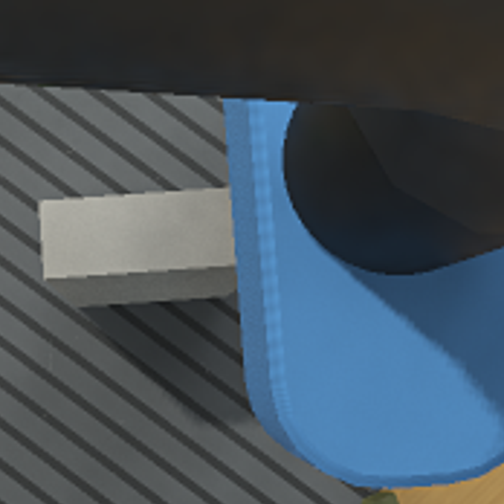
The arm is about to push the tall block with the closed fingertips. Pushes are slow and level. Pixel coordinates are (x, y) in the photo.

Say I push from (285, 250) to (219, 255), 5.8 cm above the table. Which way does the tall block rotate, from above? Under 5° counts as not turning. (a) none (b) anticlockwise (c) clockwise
a
